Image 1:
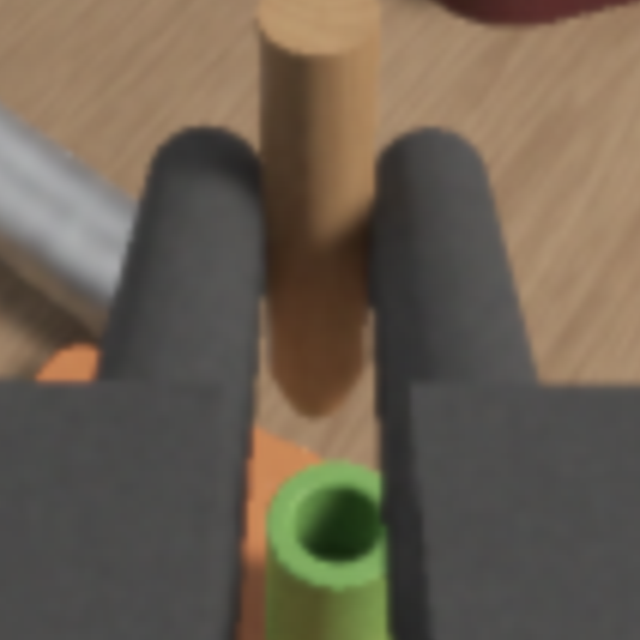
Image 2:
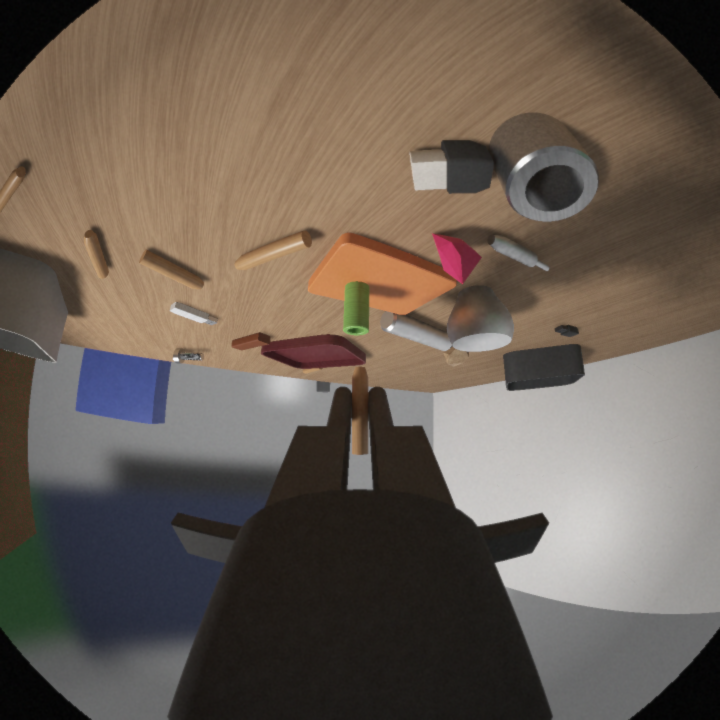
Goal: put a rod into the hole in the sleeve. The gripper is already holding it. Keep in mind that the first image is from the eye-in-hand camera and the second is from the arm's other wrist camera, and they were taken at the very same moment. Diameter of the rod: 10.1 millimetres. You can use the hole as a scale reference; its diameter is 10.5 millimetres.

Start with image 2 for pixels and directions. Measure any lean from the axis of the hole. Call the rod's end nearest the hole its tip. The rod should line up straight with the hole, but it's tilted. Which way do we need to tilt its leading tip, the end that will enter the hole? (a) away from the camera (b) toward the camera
a

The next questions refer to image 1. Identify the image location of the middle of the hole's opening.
(336, 521)

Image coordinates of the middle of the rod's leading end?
(315, 393)

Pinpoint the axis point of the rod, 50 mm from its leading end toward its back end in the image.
(318, 45)

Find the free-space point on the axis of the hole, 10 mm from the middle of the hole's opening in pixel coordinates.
(339, 480)

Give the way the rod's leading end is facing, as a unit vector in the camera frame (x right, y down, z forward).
[-0.01, 0.69, 0.72]

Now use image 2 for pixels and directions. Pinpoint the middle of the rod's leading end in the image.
(360, 367)

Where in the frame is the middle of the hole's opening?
(356, 331)

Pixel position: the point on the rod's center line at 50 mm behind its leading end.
(360, 447)

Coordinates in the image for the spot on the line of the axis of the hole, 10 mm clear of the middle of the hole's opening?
(355, 346)

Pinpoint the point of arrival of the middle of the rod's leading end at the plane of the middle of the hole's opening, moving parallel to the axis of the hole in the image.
(360, 332)

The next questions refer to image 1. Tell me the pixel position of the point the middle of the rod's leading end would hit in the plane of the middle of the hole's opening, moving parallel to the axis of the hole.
(311, 498)

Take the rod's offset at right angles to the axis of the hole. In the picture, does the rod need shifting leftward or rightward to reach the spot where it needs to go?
It needs shifting rightward.

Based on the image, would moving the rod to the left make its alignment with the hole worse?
Yes
